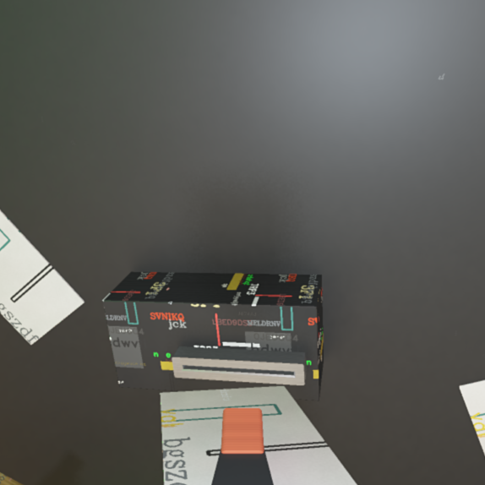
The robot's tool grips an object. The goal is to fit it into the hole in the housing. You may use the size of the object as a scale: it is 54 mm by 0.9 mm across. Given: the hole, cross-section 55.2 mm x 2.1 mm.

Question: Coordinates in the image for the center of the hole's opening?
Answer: (236, 371)

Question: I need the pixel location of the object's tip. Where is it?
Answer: (223, 390)

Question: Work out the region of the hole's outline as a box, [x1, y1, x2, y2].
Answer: [182, 366, 293, 376]

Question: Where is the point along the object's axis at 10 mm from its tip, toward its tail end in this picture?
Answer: (226, 398)

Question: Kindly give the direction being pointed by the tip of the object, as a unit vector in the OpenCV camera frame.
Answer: [-0.17, -0.08, 0.98]

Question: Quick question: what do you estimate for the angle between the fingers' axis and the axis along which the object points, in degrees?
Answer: 20

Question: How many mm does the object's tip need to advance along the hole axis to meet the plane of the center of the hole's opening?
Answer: 25.0 mm

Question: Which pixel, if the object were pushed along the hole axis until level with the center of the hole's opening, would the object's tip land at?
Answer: (235, 358)

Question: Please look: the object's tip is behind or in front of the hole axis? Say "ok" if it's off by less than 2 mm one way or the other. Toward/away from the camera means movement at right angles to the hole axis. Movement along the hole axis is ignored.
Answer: in front

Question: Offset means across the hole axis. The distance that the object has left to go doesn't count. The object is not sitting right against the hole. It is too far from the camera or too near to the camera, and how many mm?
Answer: Too near to the camera, by 6.8 mm.

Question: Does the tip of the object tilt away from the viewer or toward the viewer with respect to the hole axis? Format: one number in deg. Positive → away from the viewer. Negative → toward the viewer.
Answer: 24

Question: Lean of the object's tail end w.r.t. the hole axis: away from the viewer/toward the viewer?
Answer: toward

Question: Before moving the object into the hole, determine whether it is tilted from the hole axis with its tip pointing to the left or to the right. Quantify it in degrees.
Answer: 15 degrees left

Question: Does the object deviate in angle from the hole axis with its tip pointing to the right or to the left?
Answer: left

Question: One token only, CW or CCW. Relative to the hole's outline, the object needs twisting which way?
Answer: CCW

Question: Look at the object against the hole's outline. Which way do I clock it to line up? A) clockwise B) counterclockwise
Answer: B
